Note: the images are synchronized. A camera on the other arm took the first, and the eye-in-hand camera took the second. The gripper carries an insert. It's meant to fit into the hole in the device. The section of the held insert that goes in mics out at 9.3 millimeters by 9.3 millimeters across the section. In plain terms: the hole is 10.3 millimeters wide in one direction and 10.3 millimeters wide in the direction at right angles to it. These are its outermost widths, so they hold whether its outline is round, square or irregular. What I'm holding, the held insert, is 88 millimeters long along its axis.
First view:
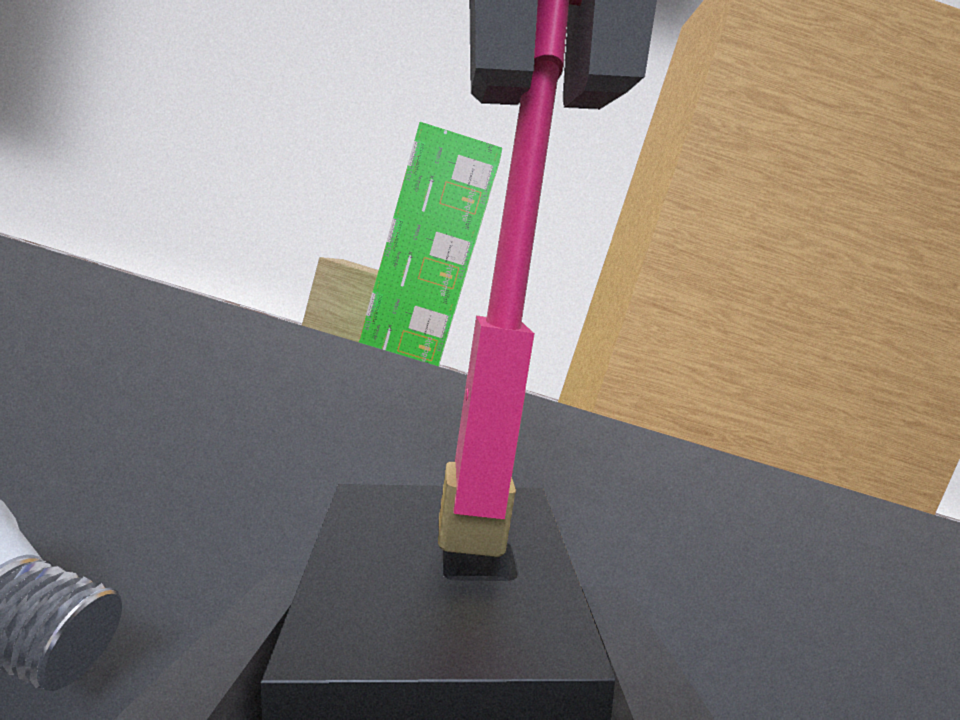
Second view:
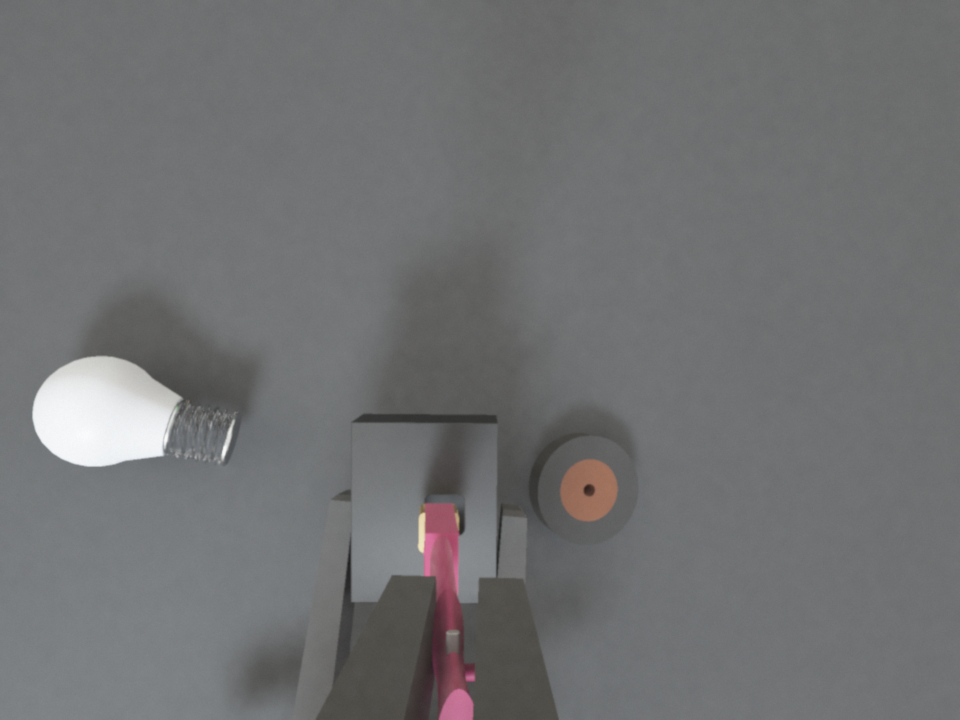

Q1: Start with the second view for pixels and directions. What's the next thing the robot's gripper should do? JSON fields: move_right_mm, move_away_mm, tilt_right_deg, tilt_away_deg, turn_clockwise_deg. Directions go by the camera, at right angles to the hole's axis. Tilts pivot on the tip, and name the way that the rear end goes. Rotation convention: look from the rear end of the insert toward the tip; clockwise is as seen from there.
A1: {"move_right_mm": 1.3, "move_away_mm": -0.8, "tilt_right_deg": -5, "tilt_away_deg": 4, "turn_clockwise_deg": -1}

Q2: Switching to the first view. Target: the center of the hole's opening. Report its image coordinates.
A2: (478,558)

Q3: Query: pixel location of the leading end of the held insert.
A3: (470,538)

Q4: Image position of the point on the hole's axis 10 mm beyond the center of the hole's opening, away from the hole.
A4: (482,494)

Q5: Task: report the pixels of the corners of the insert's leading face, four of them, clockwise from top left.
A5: (439,520), (498,527), (504,557), (439,550)

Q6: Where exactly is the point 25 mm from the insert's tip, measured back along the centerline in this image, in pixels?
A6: (496,365)

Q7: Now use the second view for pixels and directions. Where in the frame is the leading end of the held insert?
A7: (437,521)

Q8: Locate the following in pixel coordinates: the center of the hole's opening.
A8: (444,515)

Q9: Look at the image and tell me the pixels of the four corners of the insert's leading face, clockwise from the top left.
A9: (420,504), (455,504), (455,539), (419,539)

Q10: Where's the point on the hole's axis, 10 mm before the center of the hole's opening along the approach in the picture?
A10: (441,528)

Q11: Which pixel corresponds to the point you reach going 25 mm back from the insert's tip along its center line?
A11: (440,554)

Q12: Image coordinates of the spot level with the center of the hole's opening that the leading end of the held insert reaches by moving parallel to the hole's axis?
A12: (438,517)

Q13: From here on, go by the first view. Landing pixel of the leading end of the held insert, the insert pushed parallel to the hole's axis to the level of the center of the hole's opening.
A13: (469,560)

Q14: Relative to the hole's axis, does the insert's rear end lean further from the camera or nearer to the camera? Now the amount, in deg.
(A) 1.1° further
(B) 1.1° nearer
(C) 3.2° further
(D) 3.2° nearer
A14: C

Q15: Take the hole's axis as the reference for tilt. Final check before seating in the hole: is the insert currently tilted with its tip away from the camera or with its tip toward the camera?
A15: It is tilted with its tip 3.2° toward the camera.
